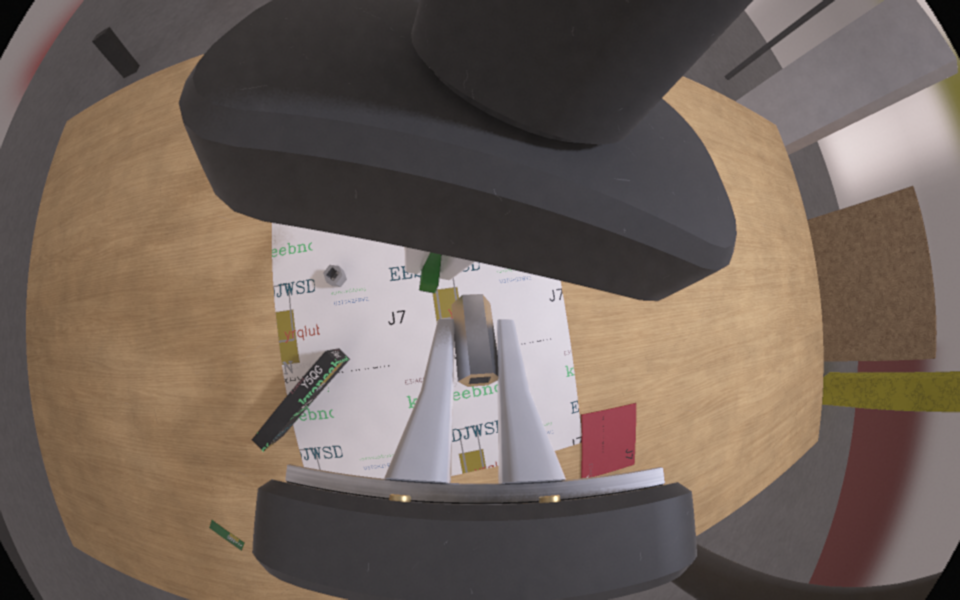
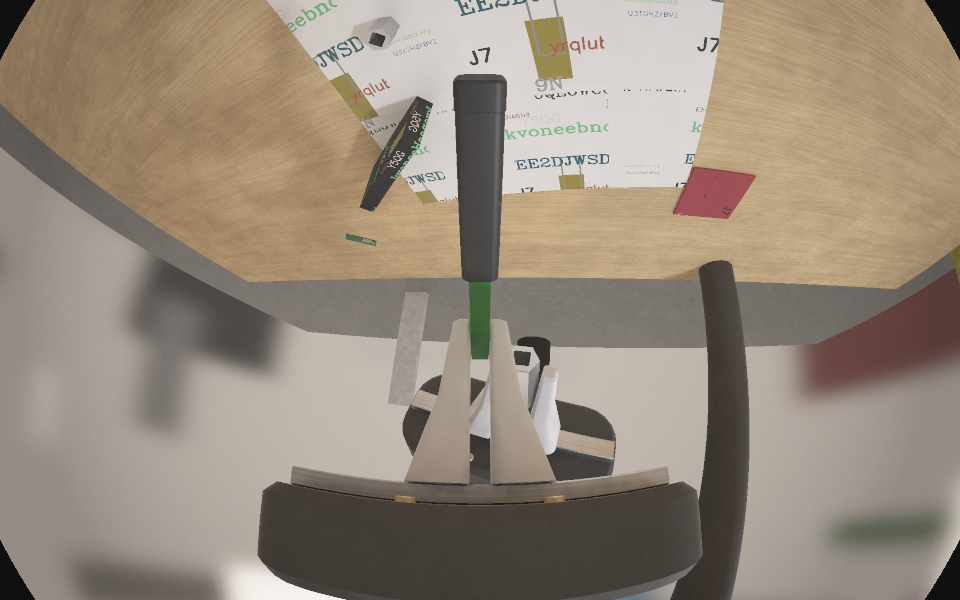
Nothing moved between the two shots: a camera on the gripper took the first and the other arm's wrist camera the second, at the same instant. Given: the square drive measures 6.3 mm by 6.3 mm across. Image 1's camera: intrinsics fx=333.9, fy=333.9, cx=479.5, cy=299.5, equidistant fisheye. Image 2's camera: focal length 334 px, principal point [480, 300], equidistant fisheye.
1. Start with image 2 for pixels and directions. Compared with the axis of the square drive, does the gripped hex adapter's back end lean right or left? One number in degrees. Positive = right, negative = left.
6

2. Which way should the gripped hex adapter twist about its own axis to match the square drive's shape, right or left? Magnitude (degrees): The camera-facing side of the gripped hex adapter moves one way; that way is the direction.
13° right

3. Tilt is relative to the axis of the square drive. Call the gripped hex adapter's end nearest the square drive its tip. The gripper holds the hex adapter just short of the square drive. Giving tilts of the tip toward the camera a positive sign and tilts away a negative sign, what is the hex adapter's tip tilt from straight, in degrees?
-3°
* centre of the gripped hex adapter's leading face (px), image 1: [470, 303]
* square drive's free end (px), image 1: [428, 288]
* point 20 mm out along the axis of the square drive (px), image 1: [423, 340]
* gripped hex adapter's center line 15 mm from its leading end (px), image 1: [475, 340]
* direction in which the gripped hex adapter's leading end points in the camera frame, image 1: [-0.11, -0.84, 0.53]
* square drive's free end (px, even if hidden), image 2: [479, 353]
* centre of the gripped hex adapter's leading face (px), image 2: [521, 358]
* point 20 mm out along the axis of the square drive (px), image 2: [479, 379]
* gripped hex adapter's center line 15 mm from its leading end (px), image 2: [521, 379]
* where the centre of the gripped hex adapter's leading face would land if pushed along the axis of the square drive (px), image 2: [522, 353]
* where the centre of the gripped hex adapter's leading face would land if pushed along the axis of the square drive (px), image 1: [471, 296]
